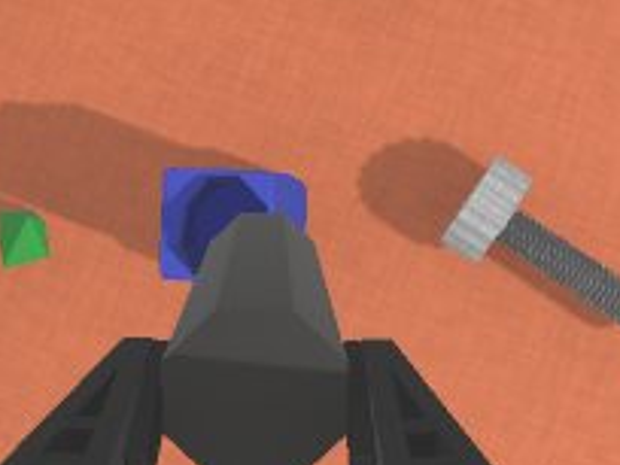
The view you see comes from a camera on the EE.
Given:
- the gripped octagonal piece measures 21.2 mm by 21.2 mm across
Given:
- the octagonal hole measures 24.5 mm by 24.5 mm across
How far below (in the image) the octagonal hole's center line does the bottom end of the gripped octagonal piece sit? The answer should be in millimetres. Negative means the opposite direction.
+8.7

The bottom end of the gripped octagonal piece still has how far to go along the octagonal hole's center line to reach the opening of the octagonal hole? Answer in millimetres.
Unclear from nearly end-on: probably 25 to 51 mm. A look from the side would settle it.

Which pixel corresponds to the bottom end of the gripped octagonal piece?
(262, 264)

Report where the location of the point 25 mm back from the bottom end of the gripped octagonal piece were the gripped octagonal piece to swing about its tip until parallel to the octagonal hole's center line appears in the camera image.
(243, 266)

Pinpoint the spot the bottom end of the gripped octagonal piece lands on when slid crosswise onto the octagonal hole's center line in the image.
(185, 221)

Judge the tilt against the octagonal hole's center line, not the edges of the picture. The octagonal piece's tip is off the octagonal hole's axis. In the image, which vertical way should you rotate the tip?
Down

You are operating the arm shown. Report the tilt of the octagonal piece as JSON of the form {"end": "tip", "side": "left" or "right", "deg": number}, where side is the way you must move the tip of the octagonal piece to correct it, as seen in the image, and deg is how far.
{"end": "tip", "side": "right", "deg": 7.3}

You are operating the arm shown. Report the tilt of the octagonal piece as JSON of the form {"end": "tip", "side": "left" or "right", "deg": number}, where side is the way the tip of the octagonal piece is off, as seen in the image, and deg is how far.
{"end": "tip", "side": "left", "deg": 7.3}

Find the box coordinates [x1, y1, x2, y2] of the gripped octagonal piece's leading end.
[209, 212, 314, 315]

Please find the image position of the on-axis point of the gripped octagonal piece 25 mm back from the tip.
(261, 286)

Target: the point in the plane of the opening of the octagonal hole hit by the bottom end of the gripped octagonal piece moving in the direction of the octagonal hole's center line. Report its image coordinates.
(282, 262)

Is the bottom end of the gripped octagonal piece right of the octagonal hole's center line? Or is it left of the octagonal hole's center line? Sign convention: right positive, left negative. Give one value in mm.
+16.1

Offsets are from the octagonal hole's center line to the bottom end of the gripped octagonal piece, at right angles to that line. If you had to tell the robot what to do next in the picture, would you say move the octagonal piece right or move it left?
I'd say move it left.

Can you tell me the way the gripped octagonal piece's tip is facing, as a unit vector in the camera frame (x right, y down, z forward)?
[-0.02, 0.04, 1.00]

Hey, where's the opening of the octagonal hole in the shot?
(215, 225)
